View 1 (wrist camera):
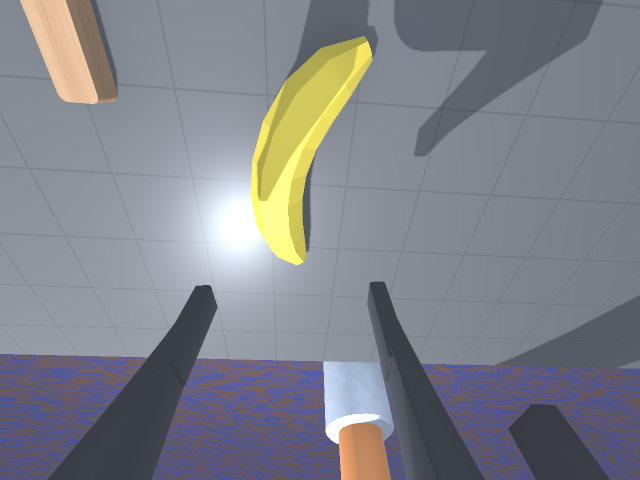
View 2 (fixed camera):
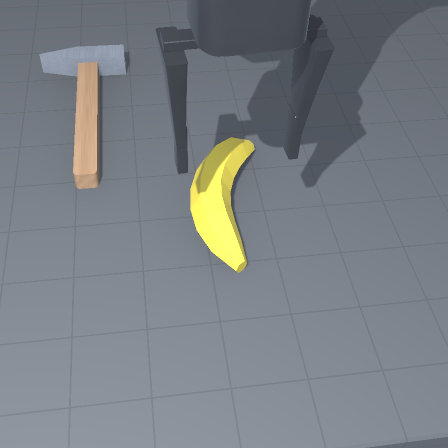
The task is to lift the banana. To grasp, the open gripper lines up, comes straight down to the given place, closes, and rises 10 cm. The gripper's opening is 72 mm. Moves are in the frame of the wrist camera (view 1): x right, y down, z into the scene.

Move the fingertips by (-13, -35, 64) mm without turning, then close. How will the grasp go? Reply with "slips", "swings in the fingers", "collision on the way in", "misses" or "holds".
holds

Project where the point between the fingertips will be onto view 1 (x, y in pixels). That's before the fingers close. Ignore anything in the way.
(283, 227)

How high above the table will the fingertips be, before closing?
9 mm

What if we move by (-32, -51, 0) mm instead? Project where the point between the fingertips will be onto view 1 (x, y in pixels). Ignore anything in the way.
(223, 186)

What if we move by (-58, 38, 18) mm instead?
(188, 357)
